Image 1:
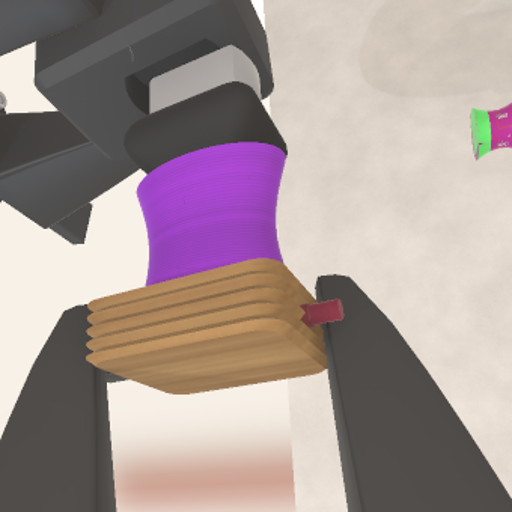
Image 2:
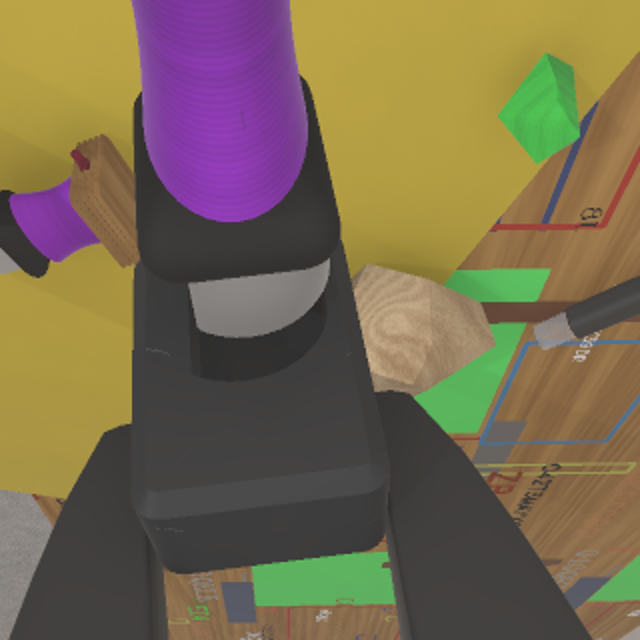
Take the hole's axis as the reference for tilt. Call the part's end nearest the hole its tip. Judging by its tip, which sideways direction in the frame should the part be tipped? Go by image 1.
Left

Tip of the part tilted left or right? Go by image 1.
Right

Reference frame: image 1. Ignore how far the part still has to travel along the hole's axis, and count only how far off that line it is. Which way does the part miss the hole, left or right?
right

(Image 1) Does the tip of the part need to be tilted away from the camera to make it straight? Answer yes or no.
yes

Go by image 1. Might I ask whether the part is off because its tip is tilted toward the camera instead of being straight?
Yes

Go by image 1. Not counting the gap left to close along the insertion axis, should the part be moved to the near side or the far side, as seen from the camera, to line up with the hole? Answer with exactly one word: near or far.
far
